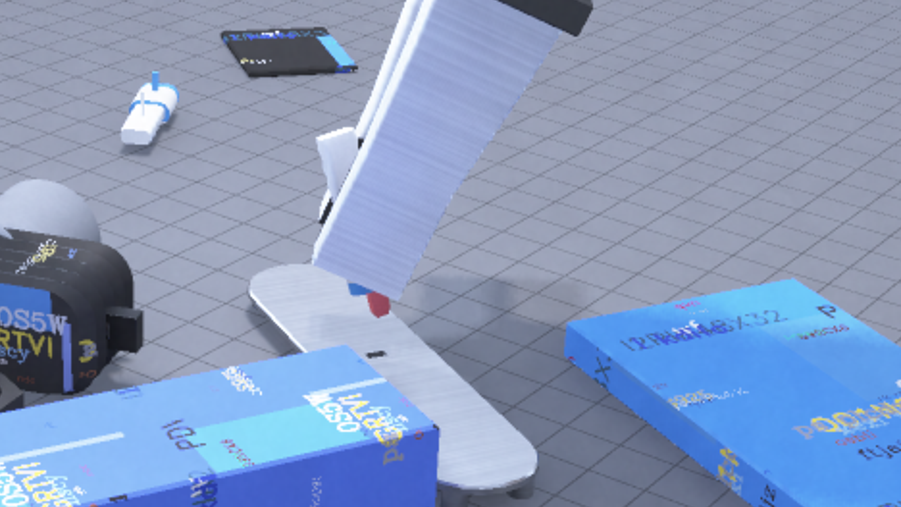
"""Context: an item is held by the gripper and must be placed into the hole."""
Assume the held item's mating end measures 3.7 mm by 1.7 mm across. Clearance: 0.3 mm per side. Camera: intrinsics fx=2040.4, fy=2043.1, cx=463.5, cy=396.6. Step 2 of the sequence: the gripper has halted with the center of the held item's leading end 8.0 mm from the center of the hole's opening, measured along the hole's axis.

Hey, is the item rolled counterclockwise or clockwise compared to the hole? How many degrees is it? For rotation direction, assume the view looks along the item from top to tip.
Hard to tell from this view: probably between 15° clockwise and 33° counterclockwise. A closer look or another angle would help.
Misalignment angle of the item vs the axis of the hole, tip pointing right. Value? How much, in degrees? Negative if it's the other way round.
17
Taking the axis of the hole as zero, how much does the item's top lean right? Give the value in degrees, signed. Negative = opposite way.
-17
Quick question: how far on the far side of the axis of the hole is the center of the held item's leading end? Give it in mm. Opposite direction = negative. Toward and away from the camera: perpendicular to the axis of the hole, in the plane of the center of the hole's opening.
1
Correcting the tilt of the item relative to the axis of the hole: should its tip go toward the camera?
no
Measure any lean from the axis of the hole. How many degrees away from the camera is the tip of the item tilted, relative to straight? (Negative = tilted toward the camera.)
-8°
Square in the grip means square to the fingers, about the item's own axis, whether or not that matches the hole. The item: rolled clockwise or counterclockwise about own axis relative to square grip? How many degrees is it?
Unclear from this view: probably between 26° counterclockwise and 74° counterclockwise. I'd look again from closer, or from another side.
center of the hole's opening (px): (376, 354)
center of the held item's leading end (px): (382, 315)
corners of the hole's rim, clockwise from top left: (364, 353), (383, 350), (388, 355), (368, 358)
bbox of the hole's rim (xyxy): [364, 350, 388, 358]
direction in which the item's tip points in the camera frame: [0.23, 0.92, 0.33]
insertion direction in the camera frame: [-0.06, 0.88, 0.47]
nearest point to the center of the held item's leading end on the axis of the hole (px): (377, 317)
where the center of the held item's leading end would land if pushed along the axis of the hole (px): (380, 352)
